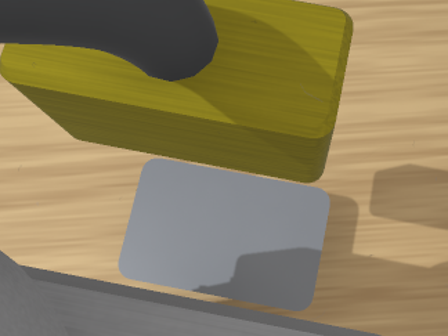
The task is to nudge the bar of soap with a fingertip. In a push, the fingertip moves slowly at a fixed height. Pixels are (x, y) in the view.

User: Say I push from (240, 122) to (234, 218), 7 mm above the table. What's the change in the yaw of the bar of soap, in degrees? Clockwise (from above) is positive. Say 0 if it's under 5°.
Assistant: 0
